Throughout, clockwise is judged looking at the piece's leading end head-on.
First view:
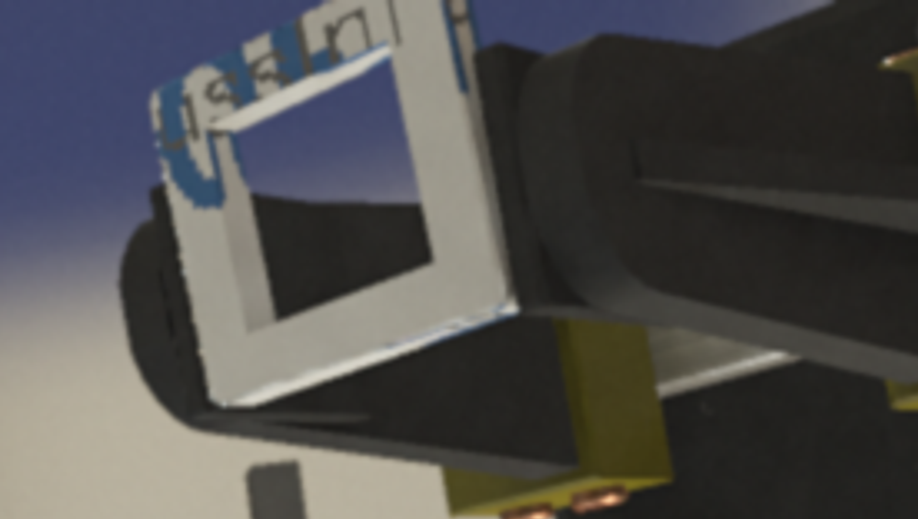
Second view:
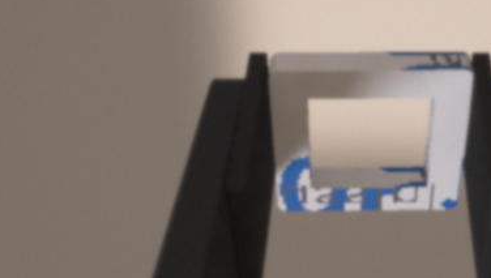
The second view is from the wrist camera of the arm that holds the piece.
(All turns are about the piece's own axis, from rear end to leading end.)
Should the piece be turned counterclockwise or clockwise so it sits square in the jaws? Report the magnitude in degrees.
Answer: Clockwise, 1°
